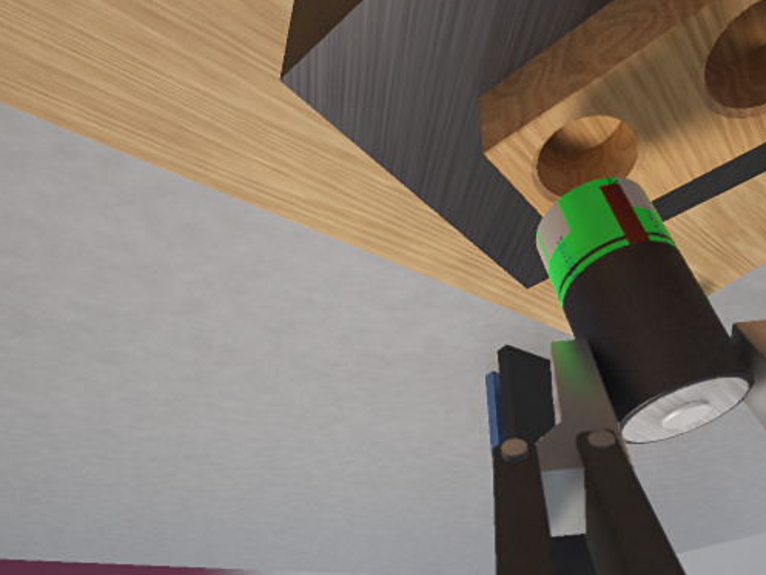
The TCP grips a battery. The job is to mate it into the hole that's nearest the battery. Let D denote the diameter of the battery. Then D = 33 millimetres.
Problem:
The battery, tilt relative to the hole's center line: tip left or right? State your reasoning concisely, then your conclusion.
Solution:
Tip at (591, 224)
50 mm back along its center line: (664, 372)
If it were straight, that would be at (625, 379)
The difference has a component of 40.0 px right
At about 4.34 px/mm, that's 40.0 / 4.34 = 9.2 mm
Its rear end leans asin(9.2 / 50) = 11° that way, so its tip points left
Answer: Left
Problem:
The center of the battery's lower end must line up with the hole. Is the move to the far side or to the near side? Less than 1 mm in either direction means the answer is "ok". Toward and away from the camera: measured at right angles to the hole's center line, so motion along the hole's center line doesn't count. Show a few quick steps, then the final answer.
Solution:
Tip at (591, 224), hole at (588, 165)
Gap along the axis ≈ 35.0 mm
Pushed straight in, it lands at (573, 141)
Its miss has a component of 27.6 px to the near side
Scale that way ≈ 2.46 px/mm
Offset = 27.6 / 2.46 = 11.2 mm
Answer: Far side
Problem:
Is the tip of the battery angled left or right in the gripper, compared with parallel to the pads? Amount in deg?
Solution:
11° left
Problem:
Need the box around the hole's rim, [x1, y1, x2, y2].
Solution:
[537, 120, 639, 203]
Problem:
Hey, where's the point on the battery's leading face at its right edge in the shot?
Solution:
(647, 199)
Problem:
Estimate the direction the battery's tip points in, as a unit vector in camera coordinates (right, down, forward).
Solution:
[-0.26, -0.83, 0.49]
